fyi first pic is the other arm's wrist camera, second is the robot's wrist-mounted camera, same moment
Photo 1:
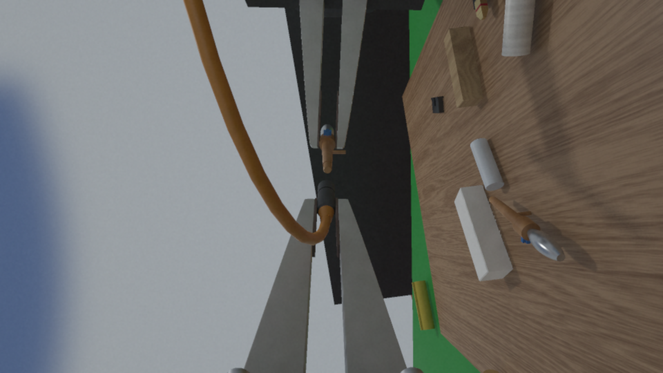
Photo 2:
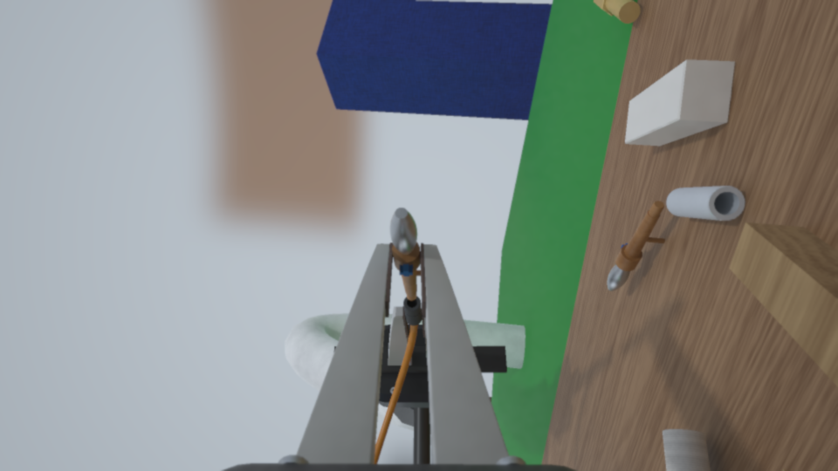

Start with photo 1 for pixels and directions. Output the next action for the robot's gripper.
Move the held piece 1 mm left and 2 mm farther from the camera. Then push it straight in.
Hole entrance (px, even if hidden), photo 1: x=326, y=187
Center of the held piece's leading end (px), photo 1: x=327, y=170
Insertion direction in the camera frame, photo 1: [0.01, 0.46, -0.89]
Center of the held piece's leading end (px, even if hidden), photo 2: x=411, y=296
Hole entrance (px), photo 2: x=412, y=302
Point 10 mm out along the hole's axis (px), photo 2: x=411, y=294
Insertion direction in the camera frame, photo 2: [0.03, 0.47, 0.88]
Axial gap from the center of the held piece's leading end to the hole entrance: 15 mm
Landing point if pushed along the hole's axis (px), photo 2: x=413, y=307
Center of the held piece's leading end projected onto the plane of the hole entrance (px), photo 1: x=327, y=182
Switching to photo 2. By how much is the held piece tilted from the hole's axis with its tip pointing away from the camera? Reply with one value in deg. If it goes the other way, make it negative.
0
